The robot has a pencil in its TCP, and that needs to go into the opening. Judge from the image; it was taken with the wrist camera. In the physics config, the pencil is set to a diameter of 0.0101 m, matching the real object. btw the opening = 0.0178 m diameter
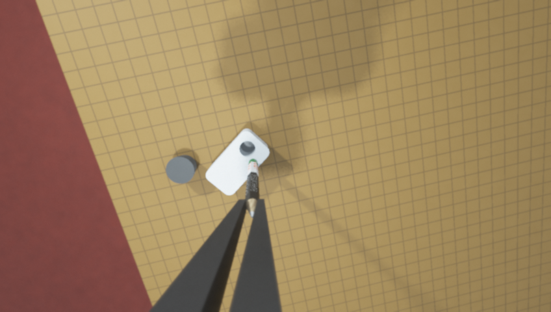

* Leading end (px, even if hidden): (253, 162)
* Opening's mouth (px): (247, 148)
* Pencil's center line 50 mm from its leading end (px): (252, 176)
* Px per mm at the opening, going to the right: 0.9
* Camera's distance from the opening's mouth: 28.0 cm
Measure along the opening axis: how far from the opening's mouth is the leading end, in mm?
Can't tell exactly from nearly end-on: about 1 to 30 mm. A side view would help.
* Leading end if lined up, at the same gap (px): (247, 150)
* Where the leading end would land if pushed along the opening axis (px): (253, 161)
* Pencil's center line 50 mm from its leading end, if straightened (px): (252, 176)
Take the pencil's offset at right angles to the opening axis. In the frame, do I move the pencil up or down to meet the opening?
up
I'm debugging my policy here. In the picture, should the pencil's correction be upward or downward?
Upward
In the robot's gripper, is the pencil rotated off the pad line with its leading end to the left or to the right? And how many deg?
Left, 6°
